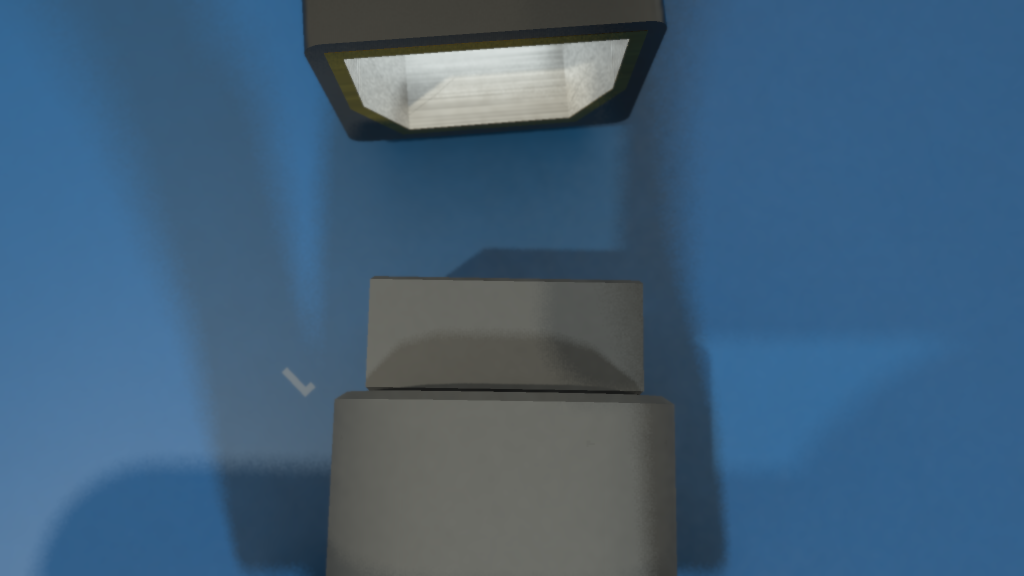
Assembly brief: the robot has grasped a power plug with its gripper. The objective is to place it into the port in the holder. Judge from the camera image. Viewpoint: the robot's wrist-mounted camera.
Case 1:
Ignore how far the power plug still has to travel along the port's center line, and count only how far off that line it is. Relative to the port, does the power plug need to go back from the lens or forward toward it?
Forward toward the lens, 4 mm.

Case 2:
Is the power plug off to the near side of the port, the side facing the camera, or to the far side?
far

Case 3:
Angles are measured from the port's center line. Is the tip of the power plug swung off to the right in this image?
Yes.

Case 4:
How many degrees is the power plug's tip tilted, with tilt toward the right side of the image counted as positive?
6°

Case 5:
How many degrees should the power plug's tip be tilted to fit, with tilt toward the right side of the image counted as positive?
-6°
